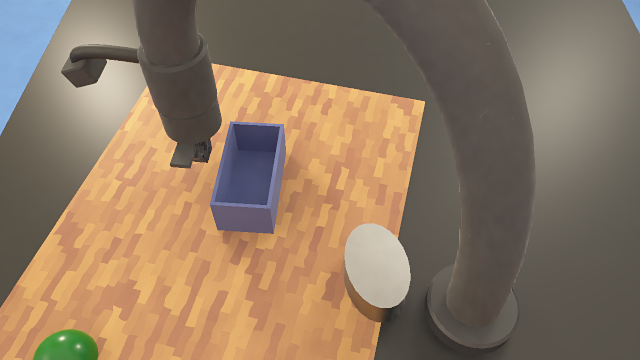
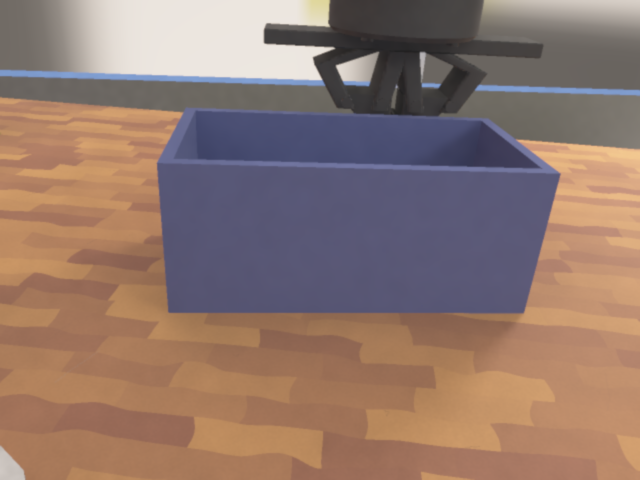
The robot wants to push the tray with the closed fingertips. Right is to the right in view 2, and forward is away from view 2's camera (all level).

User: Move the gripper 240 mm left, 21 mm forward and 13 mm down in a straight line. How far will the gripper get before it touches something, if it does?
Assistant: All the way
